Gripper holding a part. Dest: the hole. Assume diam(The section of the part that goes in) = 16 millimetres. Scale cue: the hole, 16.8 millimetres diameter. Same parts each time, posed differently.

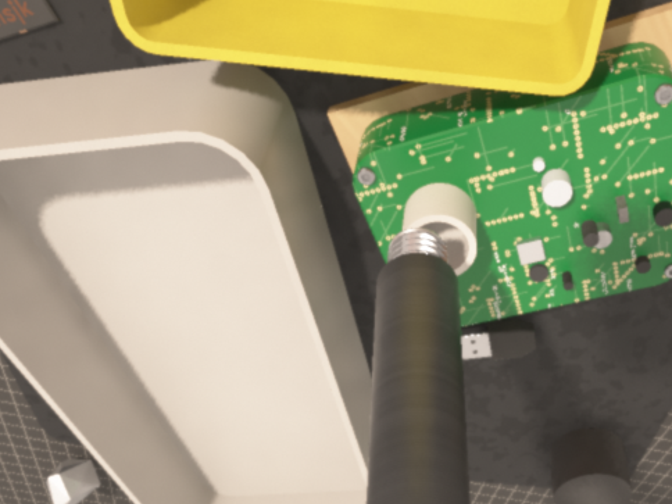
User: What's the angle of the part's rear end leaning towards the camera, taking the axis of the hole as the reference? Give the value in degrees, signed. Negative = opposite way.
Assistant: 0
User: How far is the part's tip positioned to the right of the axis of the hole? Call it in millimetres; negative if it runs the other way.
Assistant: -5.5
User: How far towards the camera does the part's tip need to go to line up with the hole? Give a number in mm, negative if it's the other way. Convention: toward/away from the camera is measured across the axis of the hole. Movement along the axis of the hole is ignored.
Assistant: -4.4

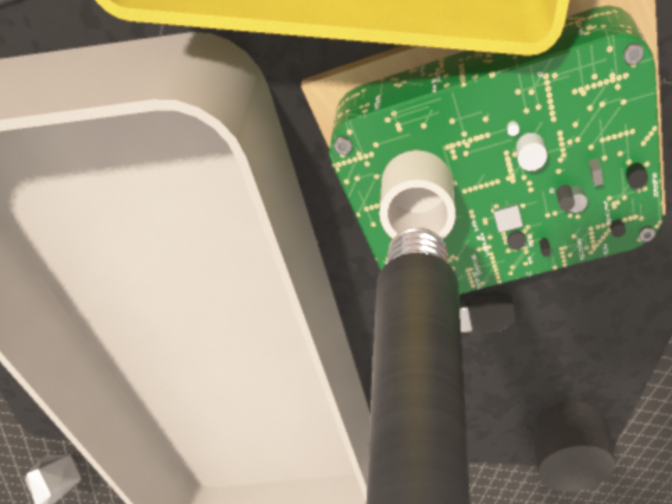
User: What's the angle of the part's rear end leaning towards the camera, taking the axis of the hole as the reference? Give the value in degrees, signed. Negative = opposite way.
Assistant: 0
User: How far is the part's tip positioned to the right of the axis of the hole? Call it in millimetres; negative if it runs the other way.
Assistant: 0.0
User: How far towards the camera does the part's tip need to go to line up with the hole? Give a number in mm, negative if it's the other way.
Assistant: 0.0

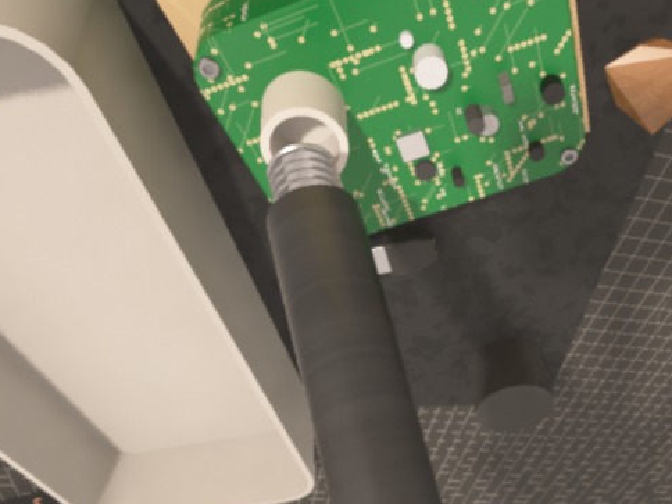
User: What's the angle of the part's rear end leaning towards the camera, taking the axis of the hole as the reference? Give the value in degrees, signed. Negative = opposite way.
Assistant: -9
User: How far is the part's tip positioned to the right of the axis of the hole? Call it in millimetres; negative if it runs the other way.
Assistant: -0.8
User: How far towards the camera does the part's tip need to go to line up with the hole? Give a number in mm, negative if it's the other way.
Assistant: -5.3
